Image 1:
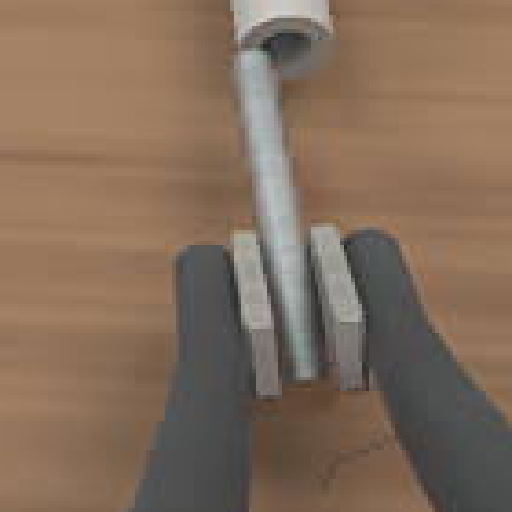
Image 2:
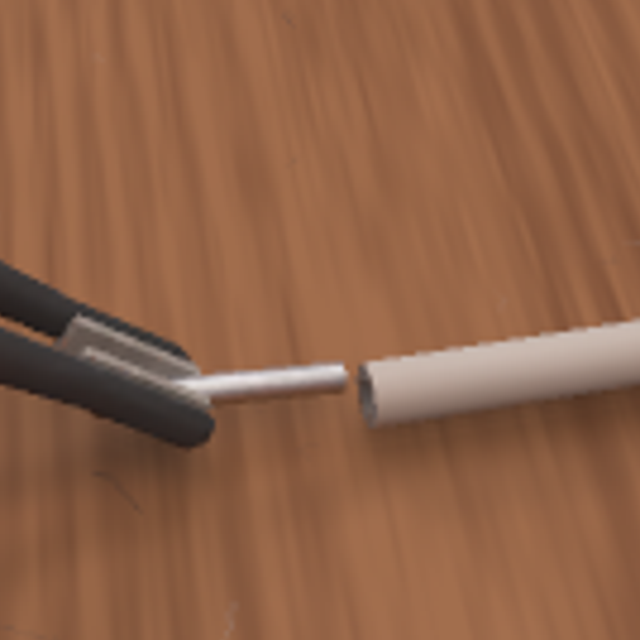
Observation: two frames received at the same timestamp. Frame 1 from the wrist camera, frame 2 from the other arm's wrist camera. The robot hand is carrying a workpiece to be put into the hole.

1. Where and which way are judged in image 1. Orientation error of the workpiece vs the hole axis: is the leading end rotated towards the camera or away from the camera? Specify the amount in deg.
5° away
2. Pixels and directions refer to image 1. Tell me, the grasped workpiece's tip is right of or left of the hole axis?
left
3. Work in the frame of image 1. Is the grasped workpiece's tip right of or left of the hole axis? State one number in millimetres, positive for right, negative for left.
-3
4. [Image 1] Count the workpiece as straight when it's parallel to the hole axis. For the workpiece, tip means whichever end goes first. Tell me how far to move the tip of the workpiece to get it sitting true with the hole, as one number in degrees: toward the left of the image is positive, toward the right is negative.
-2°
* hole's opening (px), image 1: [286, 49]
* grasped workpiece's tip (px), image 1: [252, 67]
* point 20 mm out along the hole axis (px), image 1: [315, 246]
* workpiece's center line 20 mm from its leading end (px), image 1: [284, 253]
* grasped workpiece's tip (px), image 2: [341, 377]
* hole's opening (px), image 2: [366, 396]
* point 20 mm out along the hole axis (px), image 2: [215, 420]
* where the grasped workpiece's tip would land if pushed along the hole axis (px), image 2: [359, 374]
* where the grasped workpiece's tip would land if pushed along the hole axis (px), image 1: [249, 45]
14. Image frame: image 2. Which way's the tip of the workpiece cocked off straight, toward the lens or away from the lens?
Away
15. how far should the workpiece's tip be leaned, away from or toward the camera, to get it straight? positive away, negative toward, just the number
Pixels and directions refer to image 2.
-5°
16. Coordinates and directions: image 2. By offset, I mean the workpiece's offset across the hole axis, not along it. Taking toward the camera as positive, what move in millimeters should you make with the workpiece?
2 mm
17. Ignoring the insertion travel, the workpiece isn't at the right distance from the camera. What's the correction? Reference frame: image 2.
Bring it closer to the camera.
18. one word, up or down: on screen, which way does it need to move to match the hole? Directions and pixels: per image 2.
down
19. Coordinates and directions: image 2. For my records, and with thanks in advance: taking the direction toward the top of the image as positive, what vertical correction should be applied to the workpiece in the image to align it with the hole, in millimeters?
-3 mm
